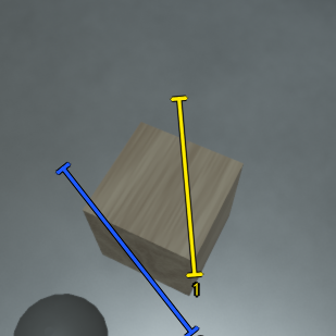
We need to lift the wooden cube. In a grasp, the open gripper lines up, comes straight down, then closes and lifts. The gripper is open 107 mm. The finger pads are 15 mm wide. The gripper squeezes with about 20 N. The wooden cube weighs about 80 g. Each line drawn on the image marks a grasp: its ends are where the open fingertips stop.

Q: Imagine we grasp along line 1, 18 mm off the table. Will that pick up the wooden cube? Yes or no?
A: No
